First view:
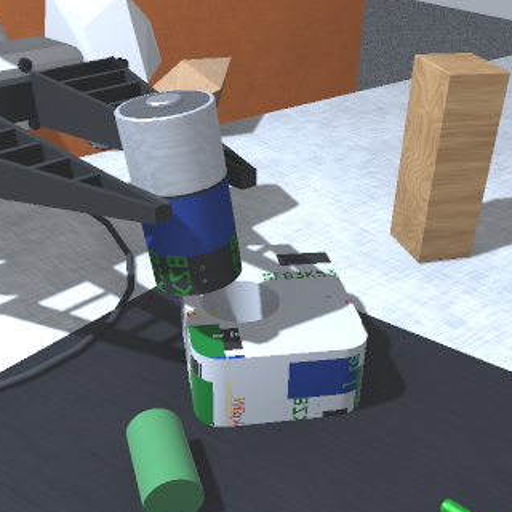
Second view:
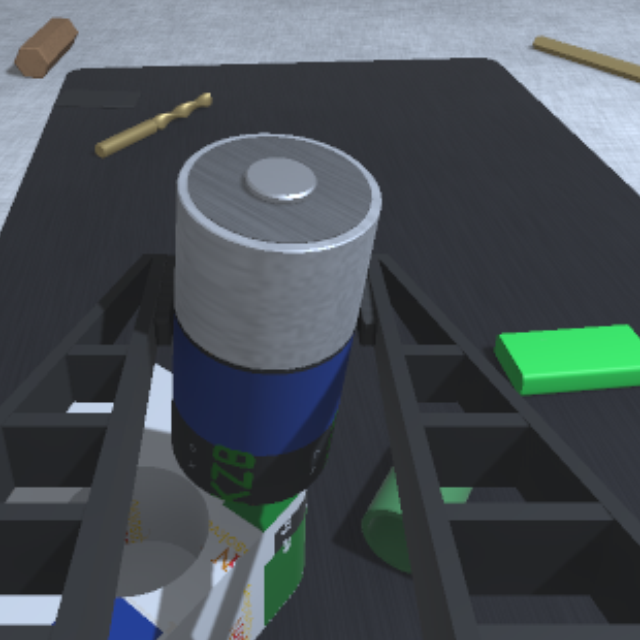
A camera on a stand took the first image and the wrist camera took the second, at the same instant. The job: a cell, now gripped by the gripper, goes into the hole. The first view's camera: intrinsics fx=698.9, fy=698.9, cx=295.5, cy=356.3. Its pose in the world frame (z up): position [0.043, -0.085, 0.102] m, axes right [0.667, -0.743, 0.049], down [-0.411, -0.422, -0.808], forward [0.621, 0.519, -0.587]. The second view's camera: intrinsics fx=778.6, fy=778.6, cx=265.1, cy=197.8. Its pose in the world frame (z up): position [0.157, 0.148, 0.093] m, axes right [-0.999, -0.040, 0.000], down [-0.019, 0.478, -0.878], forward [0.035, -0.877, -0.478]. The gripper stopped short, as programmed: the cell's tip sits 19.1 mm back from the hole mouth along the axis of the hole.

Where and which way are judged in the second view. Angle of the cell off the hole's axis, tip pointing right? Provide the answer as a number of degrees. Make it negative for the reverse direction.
-4
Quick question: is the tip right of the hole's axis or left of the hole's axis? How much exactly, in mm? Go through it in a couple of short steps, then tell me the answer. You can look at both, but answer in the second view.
Tip at (250, 435), hole at (132, 526)
Gap along the axis ≈ 19.1 mm
Pushed straight in, it lands at (251, 515)
Its miss has a component of 119.8 px right
Scale that way ≈ 5.79 px/mm
Offset = 119.8 / 5.79 = 20.7 mm
Final answer: right, 20.7 mm
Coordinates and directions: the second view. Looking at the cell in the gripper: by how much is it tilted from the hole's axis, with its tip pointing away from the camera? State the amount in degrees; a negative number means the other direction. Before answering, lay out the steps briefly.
Tip at (250, 435)
50 mm back along its center line: (280, 184)
If it were straight, that would be at (247, 160)
The difference has a component of 23.3 px towards the camera
At about 3.58 px/mm, that's 23.3 / 3.58 = 6.5 mm
Its back end leans asin(6.5 / 50) = 7° that way, so its tip points away from the camera
Final answer: +7
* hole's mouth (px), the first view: (240, 300)
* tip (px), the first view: (199, 274)
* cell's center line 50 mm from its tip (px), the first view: (164, 103)
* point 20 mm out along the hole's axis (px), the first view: (240, 246)
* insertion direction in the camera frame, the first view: [-0.05, 0.81, 0.59]
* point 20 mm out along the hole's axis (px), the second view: (122, 441)
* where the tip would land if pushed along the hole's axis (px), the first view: (201, 327)
